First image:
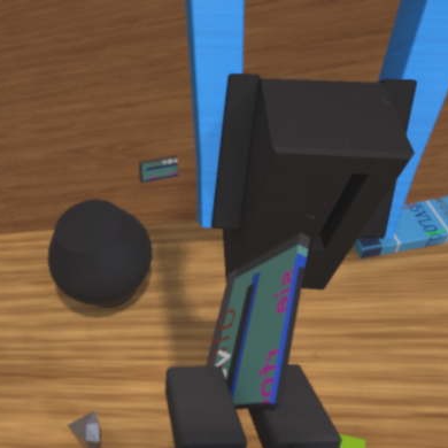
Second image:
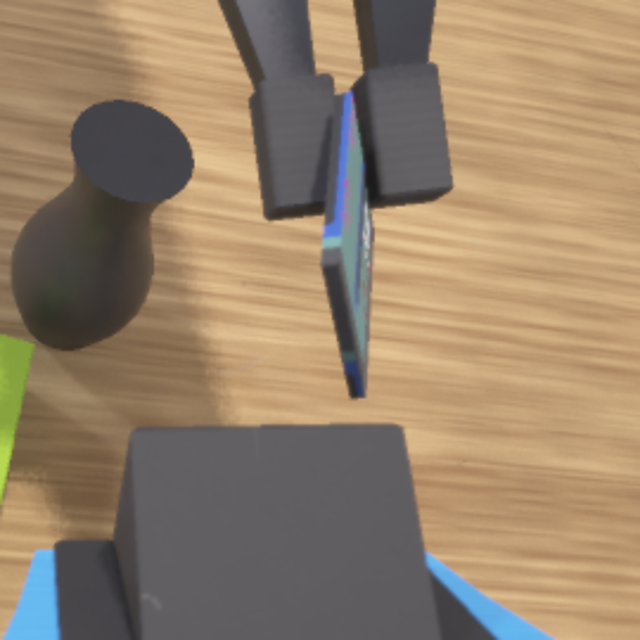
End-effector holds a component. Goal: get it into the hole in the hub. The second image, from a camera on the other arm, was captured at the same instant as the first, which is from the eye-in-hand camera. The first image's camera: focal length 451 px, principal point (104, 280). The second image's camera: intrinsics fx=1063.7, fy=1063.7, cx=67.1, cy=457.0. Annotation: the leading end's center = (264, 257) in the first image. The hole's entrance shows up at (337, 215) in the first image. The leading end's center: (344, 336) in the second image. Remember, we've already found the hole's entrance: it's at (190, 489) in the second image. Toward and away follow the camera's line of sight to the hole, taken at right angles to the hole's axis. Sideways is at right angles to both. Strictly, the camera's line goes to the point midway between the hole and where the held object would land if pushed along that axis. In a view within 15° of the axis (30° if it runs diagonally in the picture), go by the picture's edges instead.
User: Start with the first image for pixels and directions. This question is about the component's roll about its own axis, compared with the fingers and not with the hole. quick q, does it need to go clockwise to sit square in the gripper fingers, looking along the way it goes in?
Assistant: no

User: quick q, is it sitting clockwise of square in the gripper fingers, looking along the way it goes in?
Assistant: yes

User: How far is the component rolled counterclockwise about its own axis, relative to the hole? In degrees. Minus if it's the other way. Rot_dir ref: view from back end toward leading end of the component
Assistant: -21.8

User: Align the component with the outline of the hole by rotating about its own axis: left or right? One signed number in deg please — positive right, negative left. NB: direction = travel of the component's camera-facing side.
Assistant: -21.8

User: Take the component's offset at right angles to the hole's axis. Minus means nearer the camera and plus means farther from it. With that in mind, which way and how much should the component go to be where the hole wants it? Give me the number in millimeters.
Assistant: +12 mm

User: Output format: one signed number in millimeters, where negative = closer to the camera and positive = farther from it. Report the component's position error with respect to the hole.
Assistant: -12

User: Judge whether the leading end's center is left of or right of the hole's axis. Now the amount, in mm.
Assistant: 16 mm left

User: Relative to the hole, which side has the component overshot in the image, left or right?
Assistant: Left

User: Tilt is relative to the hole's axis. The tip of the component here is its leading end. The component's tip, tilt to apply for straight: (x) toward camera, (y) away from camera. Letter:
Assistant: y

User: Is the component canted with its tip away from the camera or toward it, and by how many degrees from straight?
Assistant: Tip toward the camera, 4.1°
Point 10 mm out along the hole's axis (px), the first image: (345, 248)
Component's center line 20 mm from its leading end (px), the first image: (245, 346)
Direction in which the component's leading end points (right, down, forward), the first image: [0.32, -0.86, 0.39]
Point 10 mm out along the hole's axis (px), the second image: (184, 413)
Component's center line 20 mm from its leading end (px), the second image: (352, 224)
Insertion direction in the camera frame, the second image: [0.03, 0.91, -0.41]
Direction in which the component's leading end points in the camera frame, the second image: [-0.20, 0.80, -0.57]
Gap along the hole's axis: 18 mm
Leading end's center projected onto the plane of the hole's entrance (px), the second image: (365, 470)
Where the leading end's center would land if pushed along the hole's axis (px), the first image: (256, 196)
